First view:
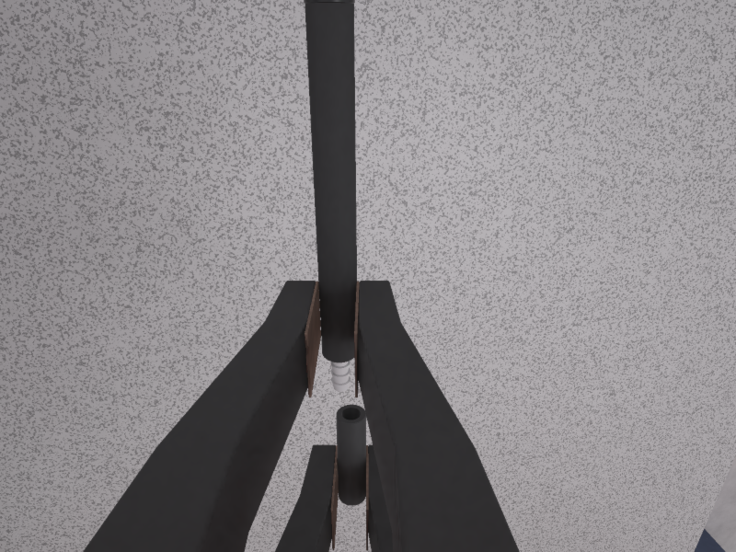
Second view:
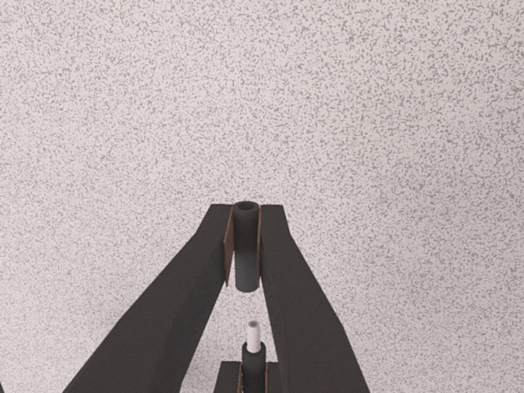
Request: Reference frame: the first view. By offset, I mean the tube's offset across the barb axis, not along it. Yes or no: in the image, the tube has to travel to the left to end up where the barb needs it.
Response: Yes

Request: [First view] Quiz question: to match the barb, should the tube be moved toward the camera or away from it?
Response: Toward it

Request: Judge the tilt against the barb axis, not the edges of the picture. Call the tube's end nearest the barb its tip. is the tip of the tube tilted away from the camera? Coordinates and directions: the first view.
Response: yes

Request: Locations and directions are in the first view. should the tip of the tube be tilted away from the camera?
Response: no
